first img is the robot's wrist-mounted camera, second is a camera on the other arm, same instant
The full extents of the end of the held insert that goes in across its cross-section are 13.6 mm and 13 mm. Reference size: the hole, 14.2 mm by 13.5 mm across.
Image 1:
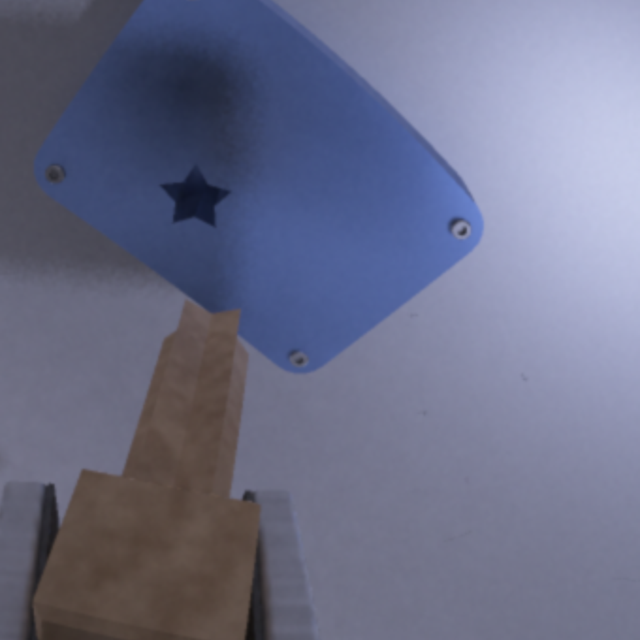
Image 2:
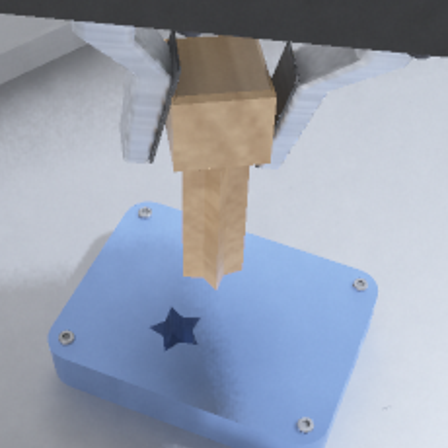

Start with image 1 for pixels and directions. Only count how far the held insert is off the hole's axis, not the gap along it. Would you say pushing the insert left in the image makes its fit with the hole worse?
No

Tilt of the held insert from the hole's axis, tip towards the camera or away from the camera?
Away

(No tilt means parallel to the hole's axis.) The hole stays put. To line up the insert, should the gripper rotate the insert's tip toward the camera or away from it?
Rotate the tip 1.9° toward the camera.

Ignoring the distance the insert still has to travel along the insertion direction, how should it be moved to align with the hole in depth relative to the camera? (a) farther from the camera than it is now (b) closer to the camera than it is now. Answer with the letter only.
b

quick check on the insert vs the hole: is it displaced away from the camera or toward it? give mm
away from the camera, 5.5 mm
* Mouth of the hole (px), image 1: x=195, y=198
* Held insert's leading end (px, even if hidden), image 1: x=208, y=332
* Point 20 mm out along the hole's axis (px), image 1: x=177, y=245
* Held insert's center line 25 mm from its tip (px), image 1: x=184, y=443
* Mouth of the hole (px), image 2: x=176, y=329
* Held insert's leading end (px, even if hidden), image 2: x=211, y=267
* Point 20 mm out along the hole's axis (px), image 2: x=174, y=284
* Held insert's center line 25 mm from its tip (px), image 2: x=213, y=191
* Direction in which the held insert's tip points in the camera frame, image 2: [-0.08, 0.64, 0.77]
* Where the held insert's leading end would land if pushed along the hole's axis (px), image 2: x=210, y=346
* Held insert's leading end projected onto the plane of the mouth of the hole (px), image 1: x=231, y=235
